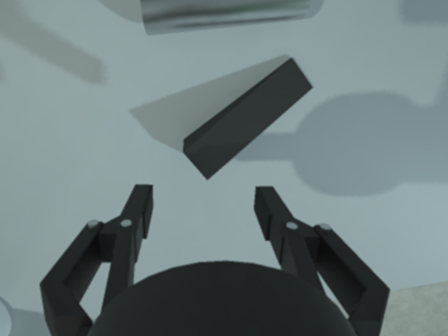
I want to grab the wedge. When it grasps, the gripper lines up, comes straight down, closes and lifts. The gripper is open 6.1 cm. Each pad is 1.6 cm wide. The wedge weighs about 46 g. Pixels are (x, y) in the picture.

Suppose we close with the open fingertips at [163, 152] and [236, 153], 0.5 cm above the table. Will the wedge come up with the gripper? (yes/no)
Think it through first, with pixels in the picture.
Way in: clear.
The fingers overlap it by 2.4 cm from their tips.
They meet a corner or a slope.
That's too steep for friction to hold.
Answer: no
